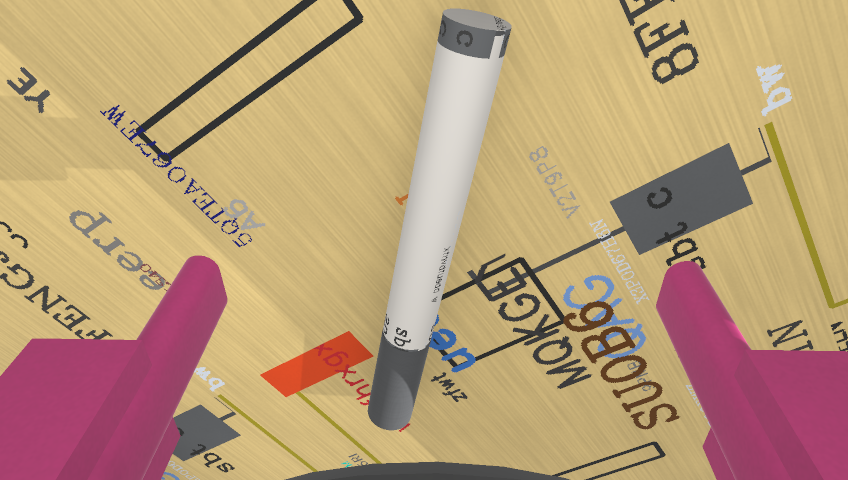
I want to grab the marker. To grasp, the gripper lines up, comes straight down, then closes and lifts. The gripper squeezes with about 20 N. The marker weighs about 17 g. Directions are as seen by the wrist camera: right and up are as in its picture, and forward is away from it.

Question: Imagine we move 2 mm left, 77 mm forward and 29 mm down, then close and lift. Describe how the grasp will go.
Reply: It's held firmly, and lifts cleanly.

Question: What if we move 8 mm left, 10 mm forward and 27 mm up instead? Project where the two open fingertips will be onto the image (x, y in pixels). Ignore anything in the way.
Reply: (207, 157) and (604, 160)

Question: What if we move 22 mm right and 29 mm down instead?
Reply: (334, 420) and (768, 429)
